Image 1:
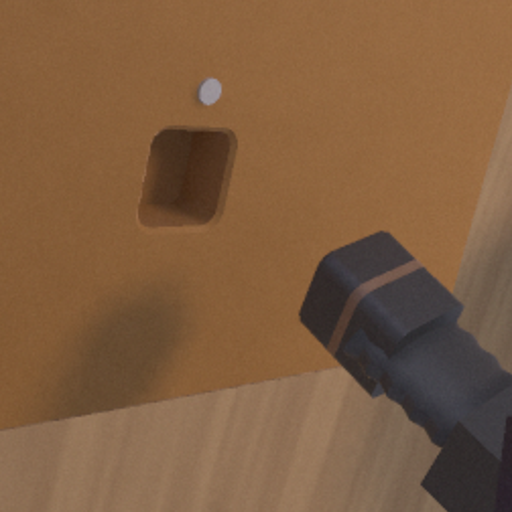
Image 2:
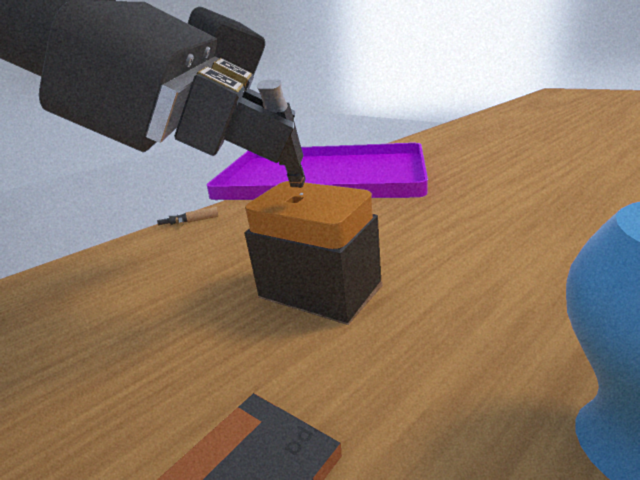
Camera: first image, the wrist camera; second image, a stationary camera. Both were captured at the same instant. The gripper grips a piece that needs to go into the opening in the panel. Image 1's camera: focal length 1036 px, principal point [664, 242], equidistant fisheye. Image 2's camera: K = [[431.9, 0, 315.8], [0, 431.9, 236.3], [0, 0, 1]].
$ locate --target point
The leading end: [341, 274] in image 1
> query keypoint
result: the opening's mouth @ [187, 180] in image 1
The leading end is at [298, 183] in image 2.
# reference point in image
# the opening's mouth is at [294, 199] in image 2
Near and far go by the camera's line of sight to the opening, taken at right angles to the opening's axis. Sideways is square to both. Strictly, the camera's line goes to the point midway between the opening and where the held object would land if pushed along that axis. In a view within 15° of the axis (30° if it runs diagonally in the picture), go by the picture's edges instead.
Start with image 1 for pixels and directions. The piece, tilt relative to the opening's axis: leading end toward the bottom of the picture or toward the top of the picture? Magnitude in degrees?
16 degrees up
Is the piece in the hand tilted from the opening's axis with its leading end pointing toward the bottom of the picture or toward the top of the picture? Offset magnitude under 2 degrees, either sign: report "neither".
Up
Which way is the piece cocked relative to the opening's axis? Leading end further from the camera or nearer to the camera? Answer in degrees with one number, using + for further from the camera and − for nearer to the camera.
-15
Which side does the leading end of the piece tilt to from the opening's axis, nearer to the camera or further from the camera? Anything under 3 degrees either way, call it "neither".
Nearer
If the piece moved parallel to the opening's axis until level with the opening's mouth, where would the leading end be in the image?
[244, 218]
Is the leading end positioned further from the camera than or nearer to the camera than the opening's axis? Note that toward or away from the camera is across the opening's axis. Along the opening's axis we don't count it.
Further
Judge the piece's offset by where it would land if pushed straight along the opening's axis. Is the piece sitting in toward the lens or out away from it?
out
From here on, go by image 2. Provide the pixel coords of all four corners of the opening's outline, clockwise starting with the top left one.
[285, 201], [292, 195], [303, 197], [296, 203]
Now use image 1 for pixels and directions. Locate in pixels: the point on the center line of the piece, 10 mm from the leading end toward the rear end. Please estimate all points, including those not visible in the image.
[432, 366]
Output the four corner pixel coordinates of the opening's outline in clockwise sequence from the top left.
[157, 130], [236, 133], [216, 226], [138, 230]
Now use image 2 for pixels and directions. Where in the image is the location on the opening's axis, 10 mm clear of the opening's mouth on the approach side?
[291, 182]
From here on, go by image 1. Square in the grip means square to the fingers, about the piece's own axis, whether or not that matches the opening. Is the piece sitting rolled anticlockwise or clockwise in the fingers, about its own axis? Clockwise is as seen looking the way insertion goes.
Clockwise
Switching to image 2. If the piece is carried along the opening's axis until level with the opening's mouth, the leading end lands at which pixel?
[301, 203]
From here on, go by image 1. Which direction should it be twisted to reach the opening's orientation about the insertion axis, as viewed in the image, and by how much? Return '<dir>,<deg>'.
clockwise,14
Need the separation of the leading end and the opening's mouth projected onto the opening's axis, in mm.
11.9
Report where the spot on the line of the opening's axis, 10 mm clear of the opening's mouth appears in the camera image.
[268, 226]
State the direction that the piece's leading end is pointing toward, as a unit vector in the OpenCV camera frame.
[-0.73, -0.65, 0.20]
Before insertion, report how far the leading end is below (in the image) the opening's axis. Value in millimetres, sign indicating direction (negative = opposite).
+0.3
